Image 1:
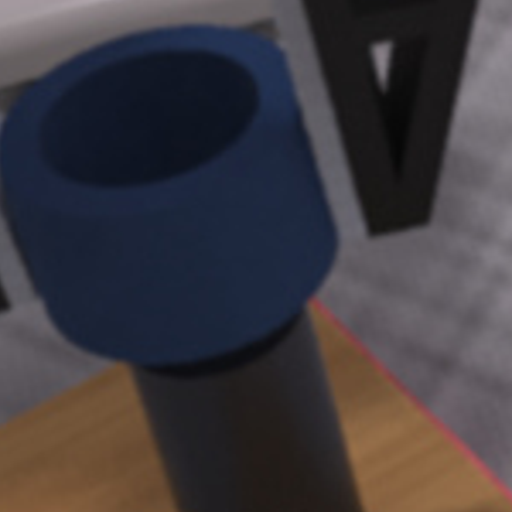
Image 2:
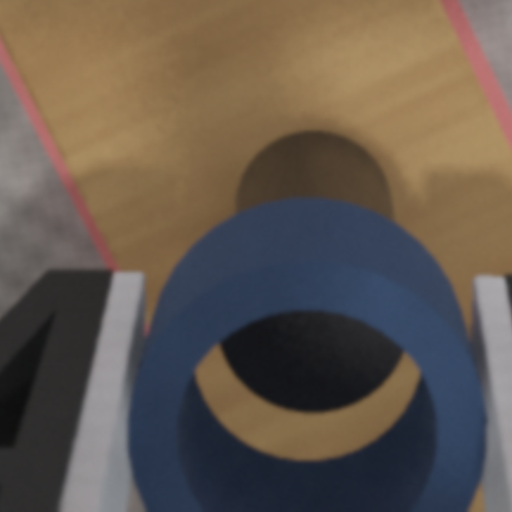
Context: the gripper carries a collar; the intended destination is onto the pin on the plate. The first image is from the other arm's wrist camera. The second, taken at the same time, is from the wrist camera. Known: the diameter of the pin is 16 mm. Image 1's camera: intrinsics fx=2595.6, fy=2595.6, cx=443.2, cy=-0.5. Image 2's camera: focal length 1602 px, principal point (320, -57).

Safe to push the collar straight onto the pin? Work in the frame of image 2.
Yes. It's lined up and straight, so guide it straight on.
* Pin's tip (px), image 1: (212, 312)
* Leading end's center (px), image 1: (192, 263)
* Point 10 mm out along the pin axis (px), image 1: (184, 220)
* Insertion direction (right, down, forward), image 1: [0.17, 0.82, 0.55]
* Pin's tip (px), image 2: (312, 320)
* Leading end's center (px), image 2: (307, 350)
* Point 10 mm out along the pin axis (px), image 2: (312, 369)
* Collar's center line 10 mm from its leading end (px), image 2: (307, 403)
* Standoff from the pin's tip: 5.7 mm
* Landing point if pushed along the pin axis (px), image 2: (308, 324)
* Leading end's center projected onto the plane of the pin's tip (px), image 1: (207, 315)
